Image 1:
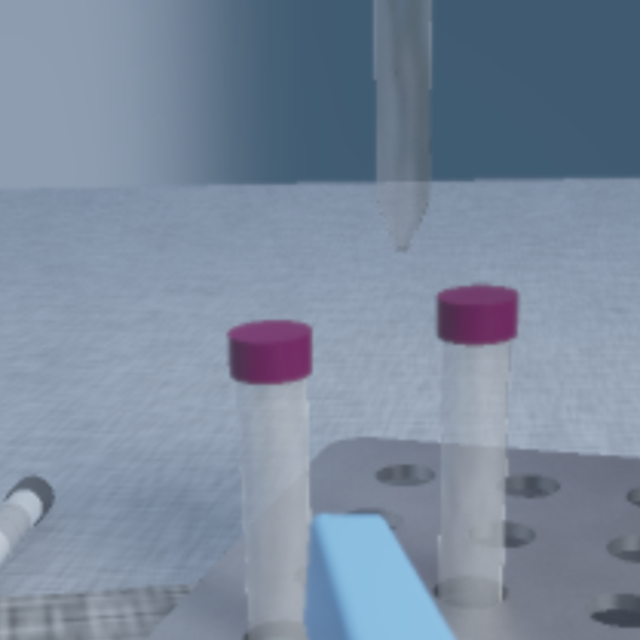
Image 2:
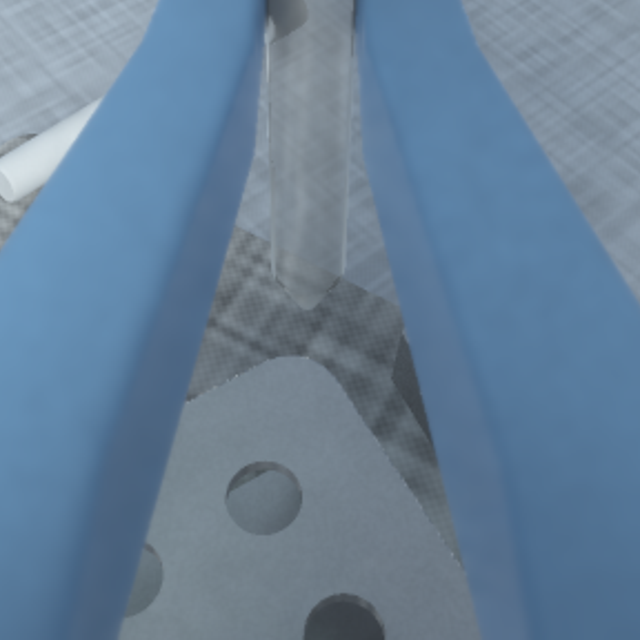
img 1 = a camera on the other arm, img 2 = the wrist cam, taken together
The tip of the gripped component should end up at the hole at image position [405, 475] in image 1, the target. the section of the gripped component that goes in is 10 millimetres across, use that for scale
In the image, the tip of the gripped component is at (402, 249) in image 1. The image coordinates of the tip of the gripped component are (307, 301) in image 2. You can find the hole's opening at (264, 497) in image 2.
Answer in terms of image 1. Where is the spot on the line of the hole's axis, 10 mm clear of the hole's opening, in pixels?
(405, 427)
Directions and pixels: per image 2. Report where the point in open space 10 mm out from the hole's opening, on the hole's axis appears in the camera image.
(263, 466)
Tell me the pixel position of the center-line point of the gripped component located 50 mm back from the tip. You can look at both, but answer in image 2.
(310, 53)
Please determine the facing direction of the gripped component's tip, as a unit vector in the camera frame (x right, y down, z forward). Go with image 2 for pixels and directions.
[-0.02, 0.73, 0.68]
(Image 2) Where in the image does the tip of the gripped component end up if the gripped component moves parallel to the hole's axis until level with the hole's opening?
(305, 452)
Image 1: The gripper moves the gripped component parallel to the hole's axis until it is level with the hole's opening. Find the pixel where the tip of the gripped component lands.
(402, 458)
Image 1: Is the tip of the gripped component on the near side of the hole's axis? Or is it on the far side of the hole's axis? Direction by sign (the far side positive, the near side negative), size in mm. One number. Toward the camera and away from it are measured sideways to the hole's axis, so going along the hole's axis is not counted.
9.8
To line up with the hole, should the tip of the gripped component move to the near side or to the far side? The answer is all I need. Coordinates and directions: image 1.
near side
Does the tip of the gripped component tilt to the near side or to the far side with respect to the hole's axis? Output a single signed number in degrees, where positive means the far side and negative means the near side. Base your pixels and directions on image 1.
0
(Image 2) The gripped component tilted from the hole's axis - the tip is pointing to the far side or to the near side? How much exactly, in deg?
0°
